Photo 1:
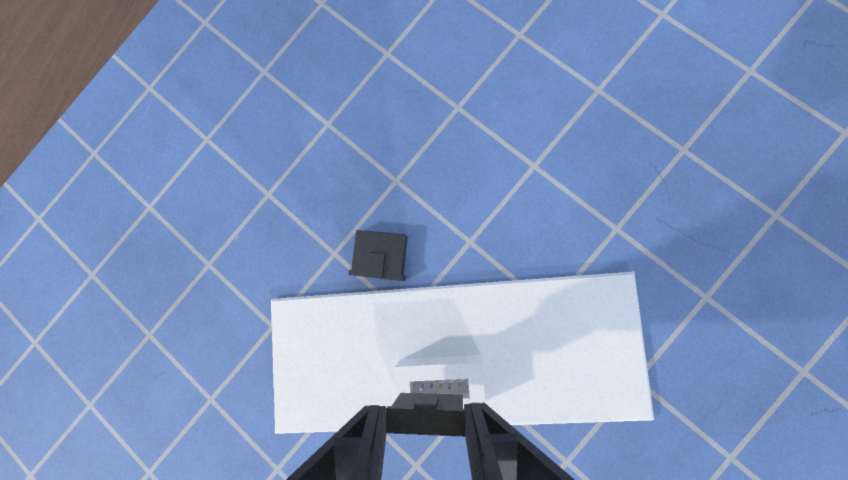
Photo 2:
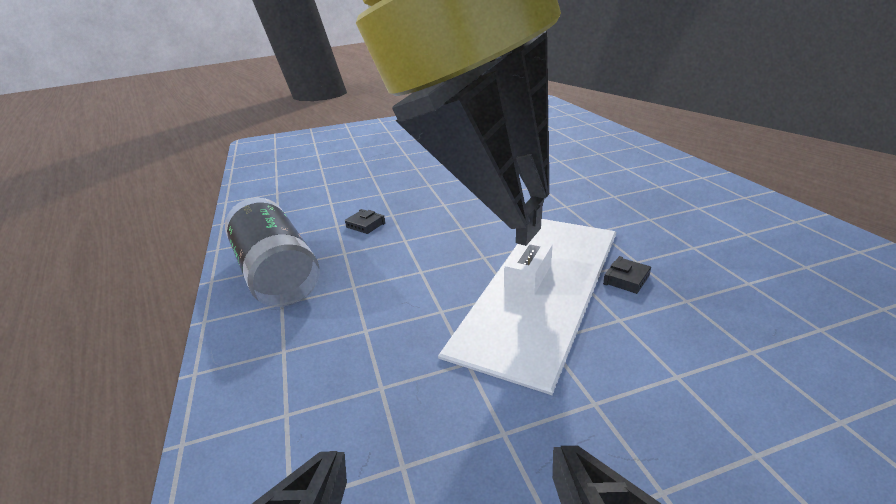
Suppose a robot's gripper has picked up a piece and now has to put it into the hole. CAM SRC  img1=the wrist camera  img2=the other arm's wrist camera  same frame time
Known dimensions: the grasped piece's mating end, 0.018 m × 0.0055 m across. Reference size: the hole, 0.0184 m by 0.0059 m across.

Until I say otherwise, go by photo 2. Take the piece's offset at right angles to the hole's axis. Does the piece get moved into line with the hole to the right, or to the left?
right
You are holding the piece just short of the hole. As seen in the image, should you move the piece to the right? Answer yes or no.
Yes
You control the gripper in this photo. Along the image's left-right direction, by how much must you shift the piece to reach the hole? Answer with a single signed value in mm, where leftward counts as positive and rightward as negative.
-0.7 mm
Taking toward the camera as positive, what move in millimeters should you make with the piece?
1.9 mm
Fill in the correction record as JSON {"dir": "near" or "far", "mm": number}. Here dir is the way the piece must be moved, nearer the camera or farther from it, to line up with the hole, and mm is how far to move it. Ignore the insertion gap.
{"dir": "near", "mm": 1.9}
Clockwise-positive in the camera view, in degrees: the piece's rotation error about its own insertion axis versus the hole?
4°
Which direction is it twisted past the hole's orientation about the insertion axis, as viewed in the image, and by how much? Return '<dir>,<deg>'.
clockwise,4
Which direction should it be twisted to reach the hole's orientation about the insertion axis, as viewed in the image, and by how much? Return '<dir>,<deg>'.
counterclockwise,4
